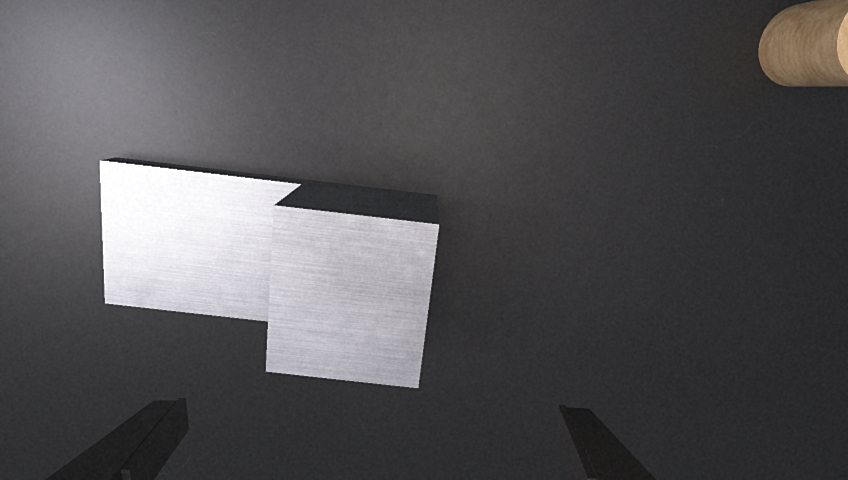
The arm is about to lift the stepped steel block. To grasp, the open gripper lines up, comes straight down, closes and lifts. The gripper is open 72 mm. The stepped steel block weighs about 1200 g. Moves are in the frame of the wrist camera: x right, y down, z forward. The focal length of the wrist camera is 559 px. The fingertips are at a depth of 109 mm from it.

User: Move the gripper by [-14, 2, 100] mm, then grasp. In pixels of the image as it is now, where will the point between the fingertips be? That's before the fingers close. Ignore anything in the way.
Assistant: [360, 336]

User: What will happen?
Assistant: It slips out as the fingers close.

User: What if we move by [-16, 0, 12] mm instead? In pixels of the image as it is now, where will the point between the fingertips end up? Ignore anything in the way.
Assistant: [303, 399]

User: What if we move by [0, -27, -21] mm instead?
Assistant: [361, 288]
